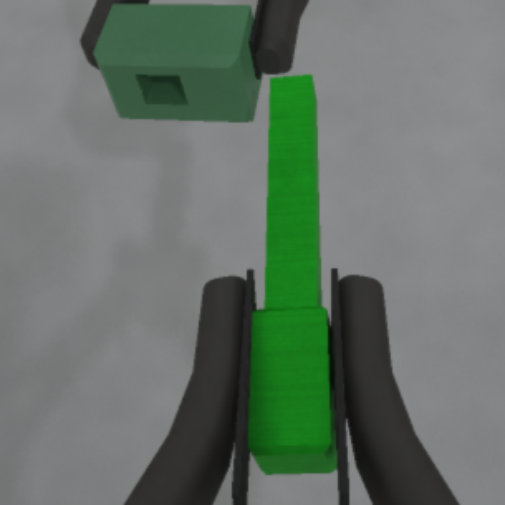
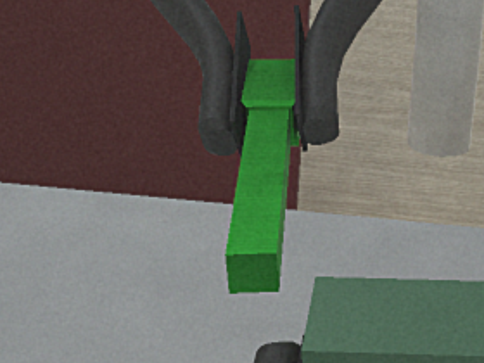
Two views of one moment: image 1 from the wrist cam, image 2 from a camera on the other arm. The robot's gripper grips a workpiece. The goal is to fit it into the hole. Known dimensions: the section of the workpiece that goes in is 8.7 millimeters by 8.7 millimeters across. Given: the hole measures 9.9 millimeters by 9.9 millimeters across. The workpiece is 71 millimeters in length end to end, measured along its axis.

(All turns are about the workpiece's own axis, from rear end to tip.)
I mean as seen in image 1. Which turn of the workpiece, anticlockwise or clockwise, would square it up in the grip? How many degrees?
6° clockwise
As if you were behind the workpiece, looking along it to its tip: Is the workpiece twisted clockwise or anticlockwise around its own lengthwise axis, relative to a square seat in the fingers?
Anticlockwise
